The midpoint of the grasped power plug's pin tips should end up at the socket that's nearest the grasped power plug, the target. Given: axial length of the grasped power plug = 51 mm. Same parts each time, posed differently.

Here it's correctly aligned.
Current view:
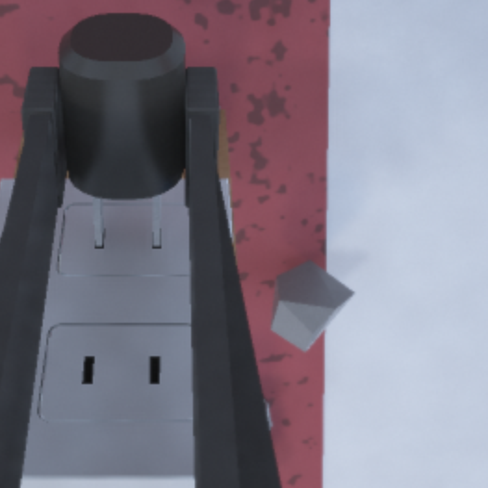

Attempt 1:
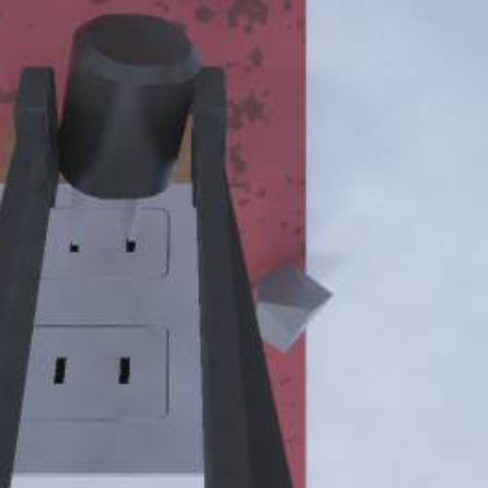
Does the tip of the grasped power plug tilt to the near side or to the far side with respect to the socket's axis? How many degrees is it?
Far side, 1.9°
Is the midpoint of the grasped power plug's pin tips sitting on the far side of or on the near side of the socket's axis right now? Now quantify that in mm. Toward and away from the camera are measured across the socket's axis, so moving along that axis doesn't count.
Near side, 3.2 mm
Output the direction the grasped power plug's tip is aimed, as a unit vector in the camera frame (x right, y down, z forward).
[-0.19, 0.79, 0.59]

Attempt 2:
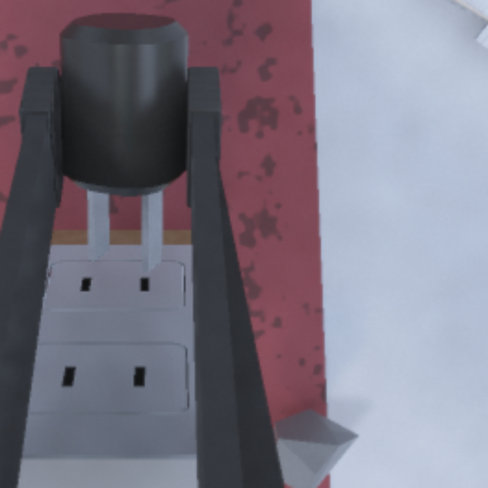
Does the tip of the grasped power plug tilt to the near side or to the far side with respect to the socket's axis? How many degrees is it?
Near side, 1.2°
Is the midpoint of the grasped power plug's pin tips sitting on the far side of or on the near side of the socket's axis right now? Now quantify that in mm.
Near side, 2.7 mm
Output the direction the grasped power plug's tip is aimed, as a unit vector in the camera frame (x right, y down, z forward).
[-0.01, 0.96, 0.27]

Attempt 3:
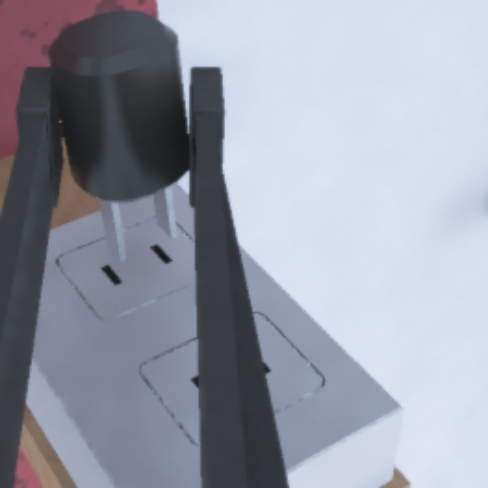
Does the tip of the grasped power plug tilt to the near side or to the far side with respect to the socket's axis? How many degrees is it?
Near side, 3.5°
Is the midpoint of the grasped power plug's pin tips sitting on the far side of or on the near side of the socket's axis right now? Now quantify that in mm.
Far side, 0.8 mm
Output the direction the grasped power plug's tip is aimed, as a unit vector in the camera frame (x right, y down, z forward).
[0.10, 0.85, 0.52]

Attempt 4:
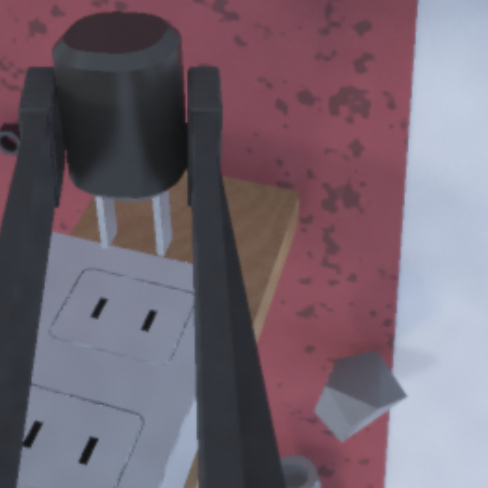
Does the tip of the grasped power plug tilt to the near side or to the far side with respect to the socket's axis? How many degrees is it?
Near side, 6.3°
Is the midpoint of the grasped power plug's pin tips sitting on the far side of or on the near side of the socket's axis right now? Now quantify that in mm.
Near side, 3.3 mm
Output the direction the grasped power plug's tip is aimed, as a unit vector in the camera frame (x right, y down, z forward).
[0.06, 0.86, 0.51]

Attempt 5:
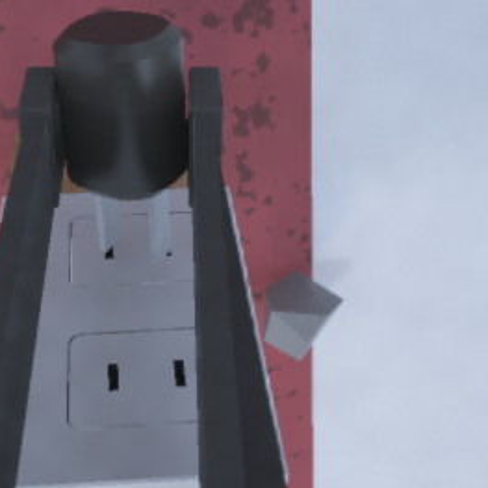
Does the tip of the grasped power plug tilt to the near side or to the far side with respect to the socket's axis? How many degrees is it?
Near side, 8.0°
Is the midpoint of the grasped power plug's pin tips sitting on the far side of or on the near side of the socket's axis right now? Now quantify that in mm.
Near side, 4.8 mm
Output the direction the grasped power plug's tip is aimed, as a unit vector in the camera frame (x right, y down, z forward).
[0.06, 0.90, 0.44]

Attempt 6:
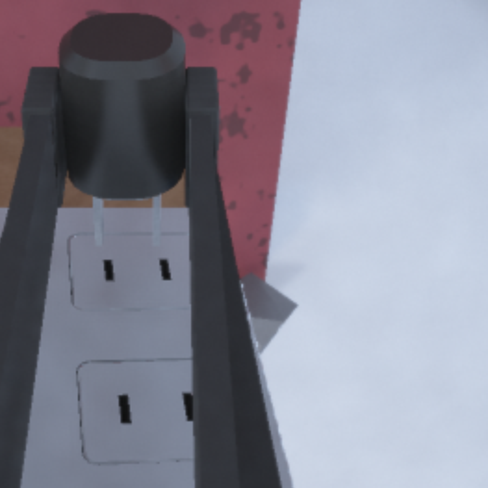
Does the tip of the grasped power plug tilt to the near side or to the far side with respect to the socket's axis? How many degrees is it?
Near side, 0.3°
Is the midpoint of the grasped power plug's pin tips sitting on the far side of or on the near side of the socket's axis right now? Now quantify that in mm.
Far side, 3.1 mm
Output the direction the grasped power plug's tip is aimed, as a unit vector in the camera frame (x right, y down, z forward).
[0.00, 0.81, 0.58]

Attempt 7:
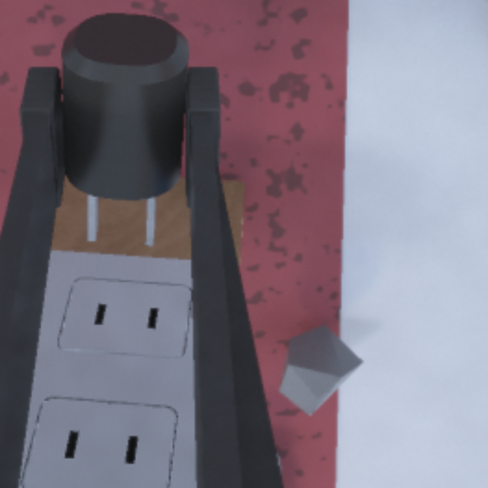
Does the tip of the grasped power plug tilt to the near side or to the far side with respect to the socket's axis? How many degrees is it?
Far side, 1.9°
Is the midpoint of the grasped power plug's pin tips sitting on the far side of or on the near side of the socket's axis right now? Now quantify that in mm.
Near side, 1.7 mm
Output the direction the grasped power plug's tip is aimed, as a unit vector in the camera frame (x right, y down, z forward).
[-0.05, 0.79, 0.61]
